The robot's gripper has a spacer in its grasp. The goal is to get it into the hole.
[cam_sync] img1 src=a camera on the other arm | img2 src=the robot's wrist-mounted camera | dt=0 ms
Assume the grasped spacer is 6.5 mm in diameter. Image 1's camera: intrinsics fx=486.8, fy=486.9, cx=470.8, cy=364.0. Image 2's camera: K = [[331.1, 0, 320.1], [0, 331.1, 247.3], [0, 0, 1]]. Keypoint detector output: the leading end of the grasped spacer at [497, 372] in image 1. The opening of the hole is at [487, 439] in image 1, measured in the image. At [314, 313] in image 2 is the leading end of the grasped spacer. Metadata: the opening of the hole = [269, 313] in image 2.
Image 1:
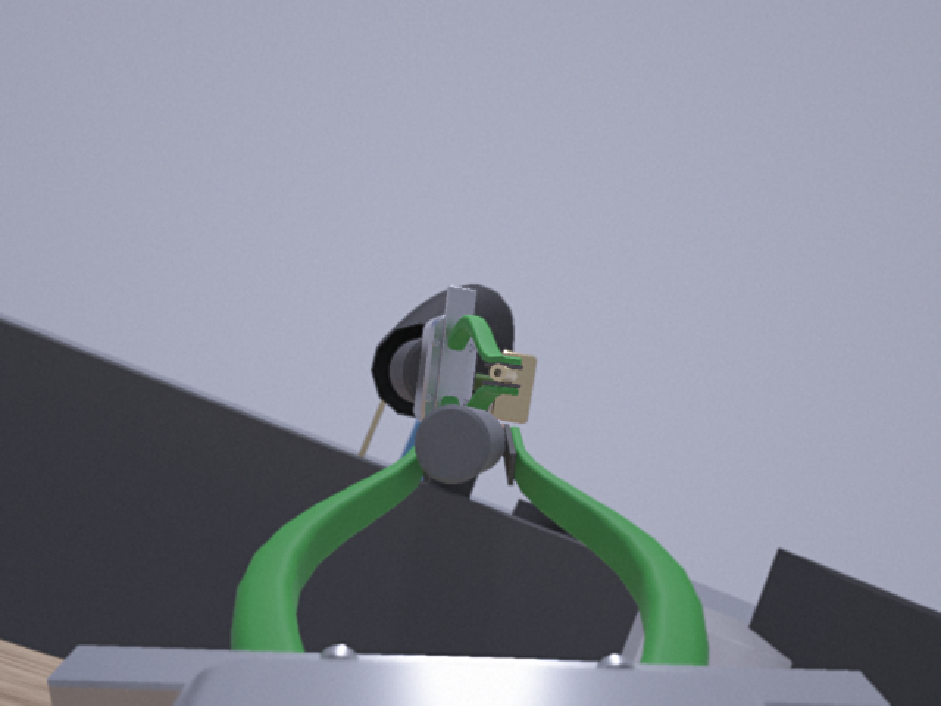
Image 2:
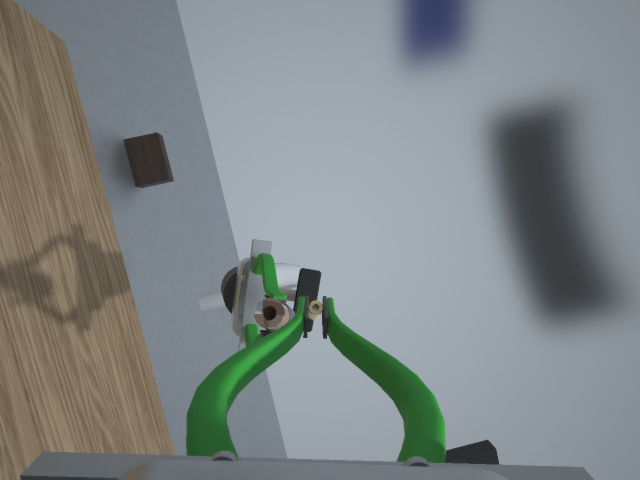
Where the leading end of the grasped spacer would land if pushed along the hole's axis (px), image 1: [496, 371]
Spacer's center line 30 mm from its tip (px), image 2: [315, 308]

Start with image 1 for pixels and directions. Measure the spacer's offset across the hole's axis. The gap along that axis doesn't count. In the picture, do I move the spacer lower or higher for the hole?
Move it lower in the picture.

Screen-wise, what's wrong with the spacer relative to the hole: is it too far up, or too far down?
It's too far up on the screen.
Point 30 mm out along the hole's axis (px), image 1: [499, 437]

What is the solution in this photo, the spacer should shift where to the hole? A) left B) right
A

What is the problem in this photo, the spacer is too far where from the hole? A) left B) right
B
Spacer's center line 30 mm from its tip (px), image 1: [508, 375]

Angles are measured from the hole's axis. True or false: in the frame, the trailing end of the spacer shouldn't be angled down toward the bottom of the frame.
False

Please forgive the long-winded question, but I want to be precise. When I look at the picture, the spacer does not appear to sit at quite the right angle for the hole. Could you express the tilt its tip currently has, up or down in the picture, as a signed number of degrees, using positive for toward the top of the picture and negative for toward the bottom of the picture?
-4°

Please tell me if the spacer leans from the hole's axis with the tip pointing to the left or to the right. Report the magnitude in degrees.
Left, 1°
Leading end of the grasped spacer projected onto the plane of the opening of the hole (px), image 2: [314, 314]
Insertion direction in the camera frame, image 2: [0.02, 0.27, 0.96]
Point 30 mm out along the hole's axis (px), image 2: [258, 307]
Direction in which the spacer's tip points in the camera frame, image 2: [-0.04, 0.28, 0.96]
